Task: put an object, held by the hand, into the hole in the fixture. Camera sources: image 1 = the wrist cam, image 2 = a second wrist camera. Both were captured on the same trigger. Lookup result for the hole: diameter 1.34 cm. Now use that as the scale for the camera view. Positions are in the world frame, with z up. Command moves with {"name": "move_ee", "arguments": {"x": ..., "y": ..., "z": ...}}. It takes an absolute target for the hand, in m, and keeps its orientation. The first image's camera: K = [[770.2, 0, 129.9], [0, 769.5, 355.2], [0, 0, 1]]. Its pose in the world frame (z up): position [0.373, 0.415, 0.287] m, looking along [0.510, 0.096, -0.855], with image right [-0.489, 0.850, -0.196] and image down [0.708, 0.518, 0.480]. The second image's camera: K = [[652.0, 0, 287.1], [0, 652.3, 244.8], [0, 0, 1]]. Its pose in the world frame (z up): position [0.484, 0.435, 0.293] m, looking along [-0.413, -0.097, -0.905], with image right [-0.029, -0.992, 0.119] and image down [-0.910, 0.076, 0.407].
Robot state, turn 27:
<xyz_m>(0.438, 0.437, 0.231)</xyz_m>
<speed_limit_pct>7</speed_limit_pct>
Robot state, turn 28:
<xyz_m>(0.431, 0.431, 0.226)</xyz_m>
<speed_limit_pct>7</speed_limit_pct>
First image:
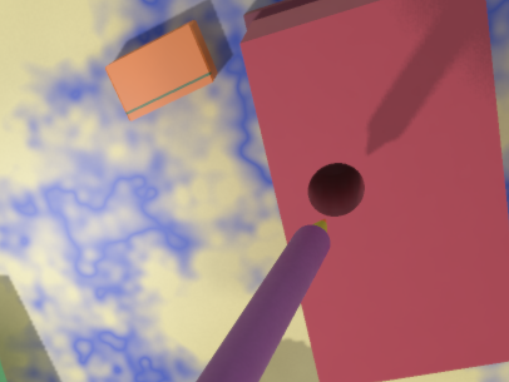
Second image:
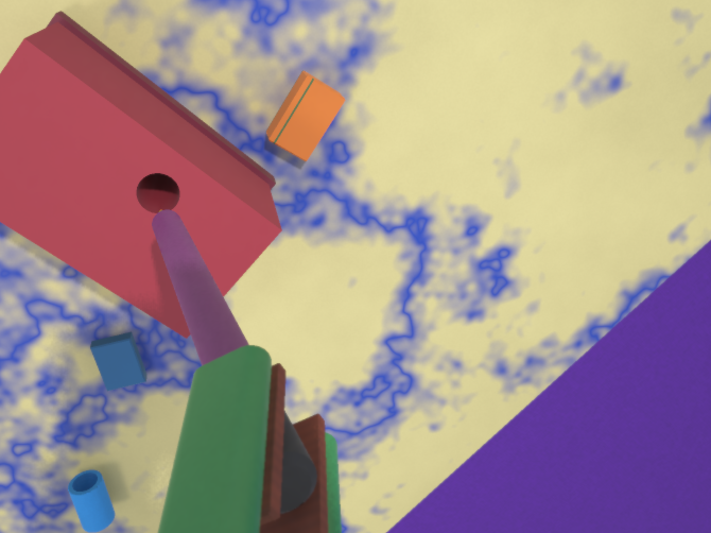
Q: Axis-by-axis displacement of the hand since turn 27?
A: (-0.007, -0.006, -0.005)
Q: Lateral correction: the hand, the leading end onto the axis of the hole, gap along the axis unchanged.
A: {"name": "move_ee", "arguments": {"x": 0.429, "y": 0.433, "z": 0.226}}
